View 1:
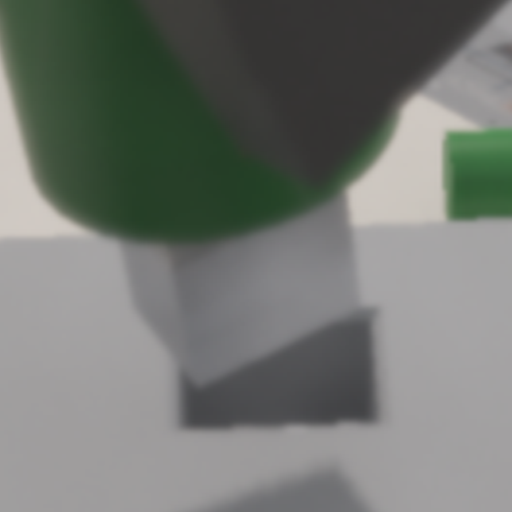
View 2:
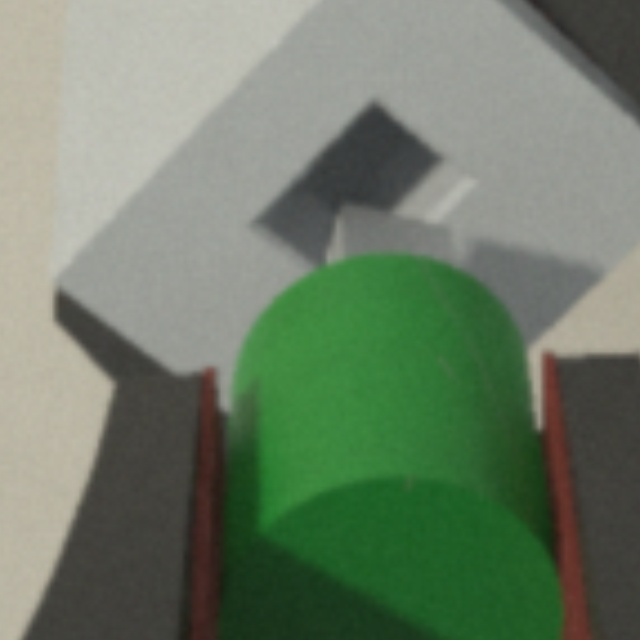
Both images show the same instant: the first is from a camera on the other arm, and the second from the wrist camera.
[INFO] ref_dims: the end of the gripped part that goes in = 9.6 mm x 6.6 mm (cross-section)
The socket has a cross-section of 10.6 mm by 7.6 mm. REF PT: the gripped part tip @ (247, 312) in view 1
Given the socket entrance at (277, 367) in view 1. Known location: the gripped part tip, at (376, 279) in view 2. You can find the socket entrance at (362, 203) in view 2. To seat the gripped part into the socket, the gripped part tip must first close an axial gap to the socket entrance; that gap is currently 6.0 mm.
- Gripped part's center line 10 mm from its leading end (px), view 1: (222, 162)
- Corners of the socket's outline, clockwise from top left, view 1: (178, 320), (372, 313), (381, 417), (178, 424)
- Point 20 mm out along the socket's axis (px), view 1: (267, 72)
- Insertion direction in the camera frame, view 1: [0.03, 0.70, 0.71]
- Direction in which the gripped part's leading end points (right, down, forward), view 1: [0.11, 0.71, 0.70]
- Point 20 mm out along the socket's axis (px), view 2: (395, 360)
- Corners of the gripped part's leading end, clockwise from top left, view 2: (344, 202), (447, 225), (406, 352), (306, 331)
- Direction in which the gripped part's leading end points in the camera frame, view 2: [-0.01, -0.52, 0.85]
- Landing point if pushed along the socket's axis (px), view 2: (367, 235)
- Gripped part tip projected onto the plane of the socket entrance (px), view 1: (251, 392)
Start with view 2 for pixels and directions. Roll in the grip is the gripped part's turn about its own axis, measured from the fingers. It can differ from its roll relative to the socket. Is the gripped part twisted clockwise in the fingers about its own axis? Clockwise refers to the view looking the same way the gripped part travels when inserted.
Yes
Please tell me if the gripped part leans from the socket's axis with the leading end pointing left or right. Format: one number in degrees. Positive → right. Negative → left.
5
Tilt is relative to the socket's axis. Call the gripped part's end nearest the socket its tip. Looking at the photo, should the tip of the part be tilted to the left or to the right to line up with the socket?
To the left.
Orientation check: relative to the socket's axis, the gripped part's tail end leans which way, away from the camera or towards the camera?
Away
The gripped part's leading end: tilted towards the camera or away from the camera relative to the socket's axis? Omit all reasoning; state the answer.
Towards
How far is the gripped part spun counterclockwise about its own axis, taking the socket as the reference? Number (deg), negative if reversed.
28
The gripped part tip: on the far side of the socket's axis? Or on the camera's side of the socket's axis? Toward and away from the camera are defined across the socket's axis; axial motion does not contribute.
Far side
